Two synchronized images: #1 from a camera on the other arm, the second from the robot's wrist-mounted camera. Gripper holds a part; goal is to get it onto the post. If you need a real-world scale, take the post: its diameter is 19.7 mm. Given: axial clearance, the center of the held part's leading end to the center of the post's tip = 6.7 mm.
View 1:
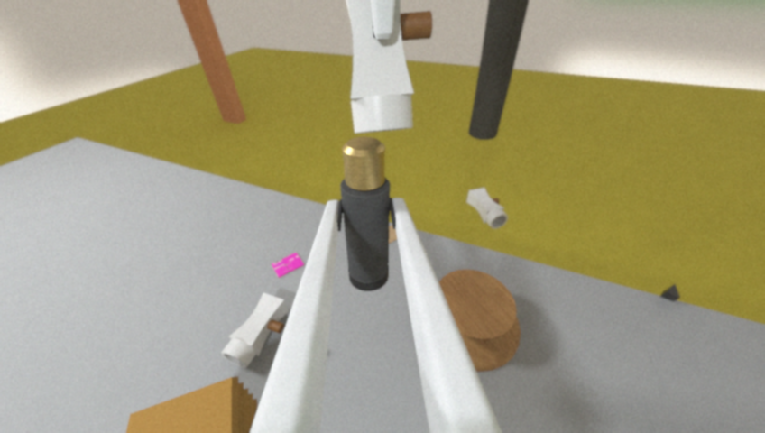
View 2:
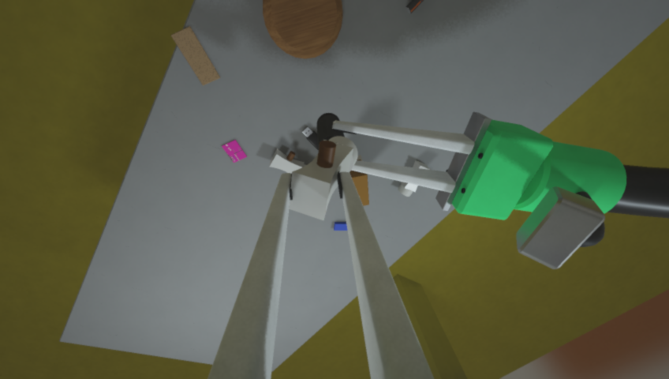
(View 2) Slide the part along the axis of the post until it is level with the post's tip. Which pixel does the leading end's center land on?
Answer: (340, 149)
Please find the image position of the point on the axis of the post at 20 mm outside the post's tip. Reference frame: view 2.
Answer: (337, 171)
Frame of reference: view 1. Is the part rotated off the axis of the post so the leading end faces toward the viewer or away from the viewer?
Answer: toward
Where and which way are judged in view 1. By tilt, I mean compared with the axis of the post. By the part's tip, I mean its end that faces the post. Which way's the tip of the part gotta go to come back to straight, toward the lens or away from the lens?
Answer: Away
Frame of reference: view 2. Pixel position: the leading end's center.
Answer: (340, 152)
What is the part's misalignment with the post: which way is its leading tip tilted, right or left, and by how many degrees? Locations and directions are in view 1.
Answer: Right, 4 degrees
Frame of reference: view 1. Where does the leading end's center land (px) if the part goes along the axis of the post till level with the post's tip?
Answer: (383, 144)
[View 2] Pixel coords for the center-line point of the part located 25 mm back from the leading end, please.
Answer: (330, 167)
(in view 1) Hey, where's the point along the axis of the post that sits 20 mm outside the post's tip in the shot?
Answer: (361, 97)
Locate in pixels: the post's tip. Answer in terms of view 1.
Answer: (363, 143)
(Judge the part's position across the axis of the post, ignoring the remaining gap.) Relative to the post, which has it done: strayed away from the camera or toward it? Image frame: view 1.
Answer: toward
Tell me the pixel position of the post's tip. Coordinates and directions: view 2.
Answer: (334, 159)
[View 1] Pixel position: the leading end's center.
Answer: (383, 130)
